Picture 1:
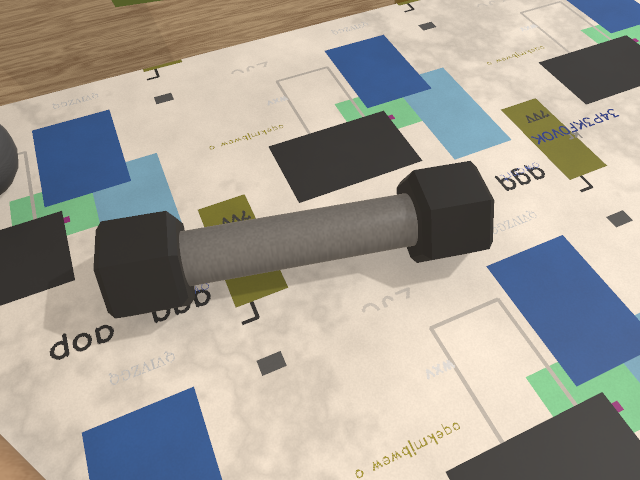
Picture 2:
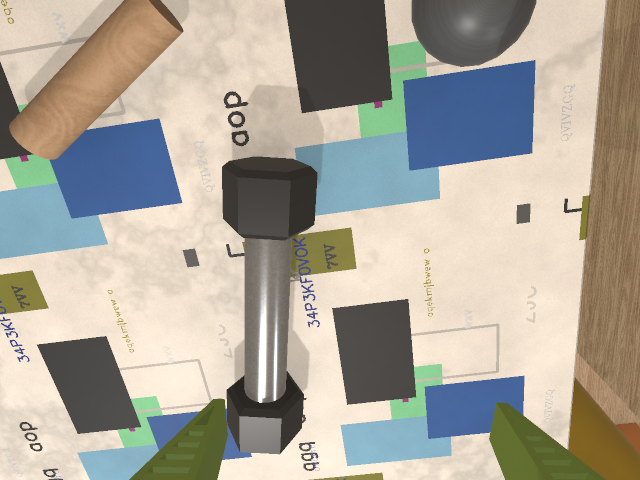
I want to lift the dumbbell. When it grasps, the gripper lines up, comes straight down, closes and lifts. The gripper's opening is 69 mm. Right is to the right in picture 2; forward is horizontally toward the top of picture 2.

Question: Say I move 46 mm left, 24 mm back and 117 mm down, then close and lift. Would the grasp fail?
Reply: No
